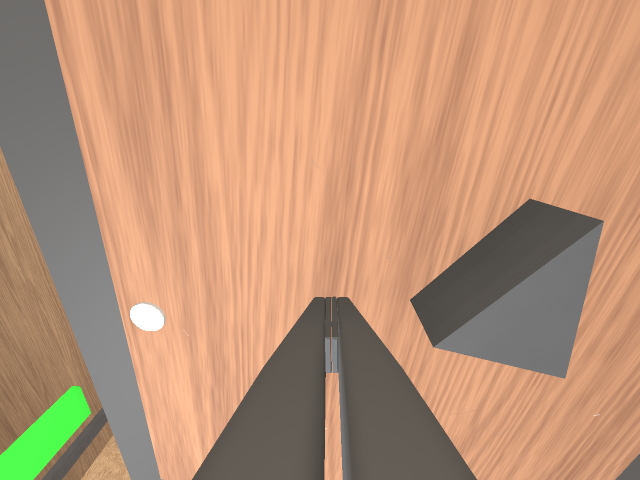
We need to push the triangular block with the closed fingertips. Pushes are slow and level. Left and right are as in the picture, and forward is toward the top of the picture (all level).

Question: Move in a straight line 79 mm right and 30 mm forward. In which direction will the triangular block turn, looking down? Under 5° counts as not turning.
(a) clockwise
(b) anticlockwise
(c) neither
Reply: a
